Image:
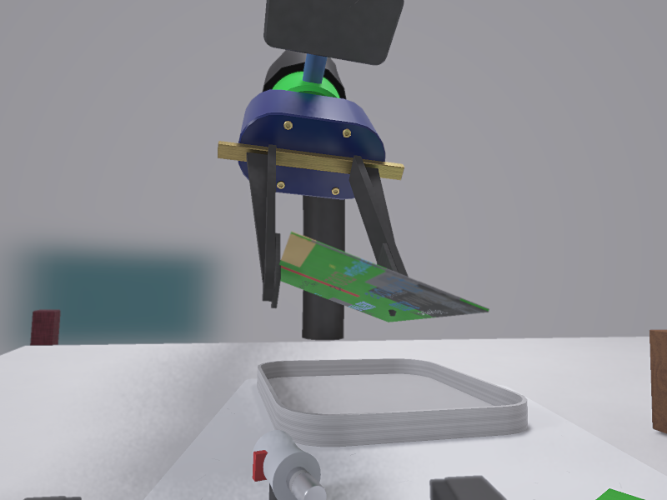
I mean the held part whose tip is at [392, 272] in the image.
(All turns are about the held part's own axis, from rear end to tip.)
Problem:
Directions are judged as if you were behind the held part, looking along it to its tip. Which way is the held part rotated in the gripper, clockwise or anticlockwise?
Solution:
Anticlockwise
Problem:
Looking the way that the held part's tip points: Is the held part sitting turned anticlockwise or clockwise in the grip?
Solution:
Anticlockwise
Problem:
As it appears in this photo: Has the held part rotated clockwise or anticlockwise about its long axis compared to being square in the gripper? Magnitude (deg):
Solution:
Clockwise, 17°
